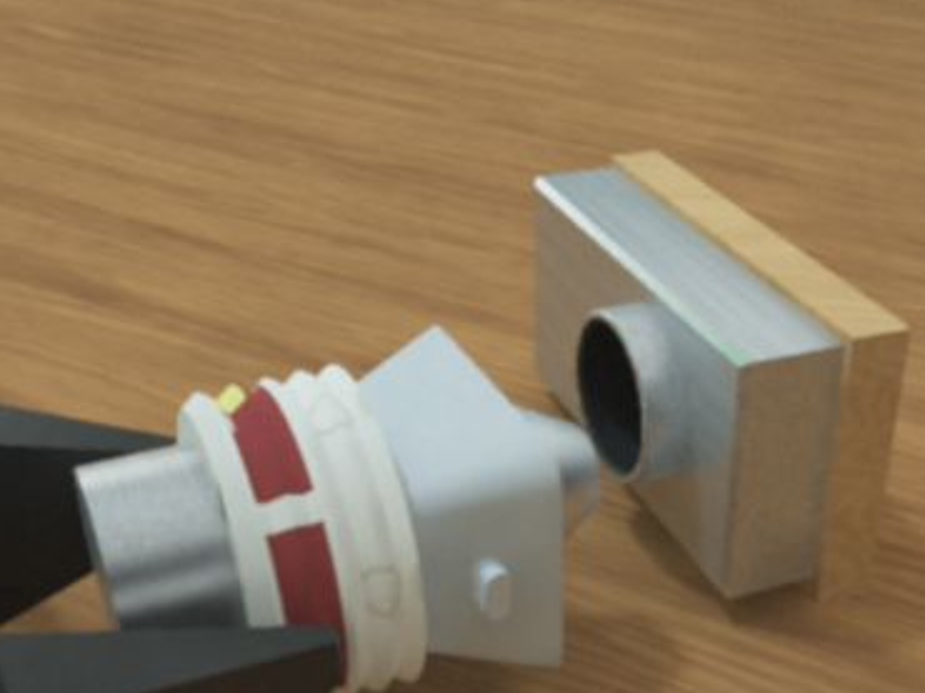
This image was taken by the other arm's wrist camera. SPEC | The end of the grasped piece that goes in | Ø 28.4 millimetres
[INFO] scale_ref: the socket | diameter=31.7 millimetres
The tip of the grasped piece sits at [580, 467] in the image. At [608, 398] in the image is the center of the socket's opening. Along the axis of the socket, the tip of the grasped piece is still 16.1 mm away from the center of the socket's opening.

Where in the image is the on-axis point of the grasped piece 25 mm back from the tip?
[455, 500]
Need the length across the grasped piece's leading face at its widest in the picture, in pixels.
91 px
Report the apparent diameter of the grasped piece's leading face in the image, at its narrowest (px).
35 px
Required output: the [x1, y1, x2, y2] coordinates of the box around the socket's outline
[578, 322, 640, 472]
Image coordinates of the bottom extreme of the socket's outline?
[623, 473]
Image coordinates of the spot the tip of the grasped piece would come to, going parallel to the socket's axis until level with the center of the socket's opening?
[657, 451]
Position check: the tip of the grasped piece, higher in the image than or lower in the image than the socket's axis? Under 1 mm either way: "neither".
lower
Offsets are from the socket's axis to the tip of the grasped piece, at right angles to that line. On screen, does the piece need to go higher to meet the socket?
Yes
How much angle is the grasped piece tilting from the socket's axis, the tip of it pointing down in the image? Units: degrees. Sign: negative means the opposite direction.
-3
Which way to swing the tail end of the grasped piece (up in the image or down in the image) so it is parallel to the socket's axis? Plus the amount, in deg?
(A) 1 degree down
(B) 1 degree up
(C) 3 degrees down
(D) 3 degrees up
D
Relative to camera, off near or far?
Near
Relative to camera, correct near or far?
Far
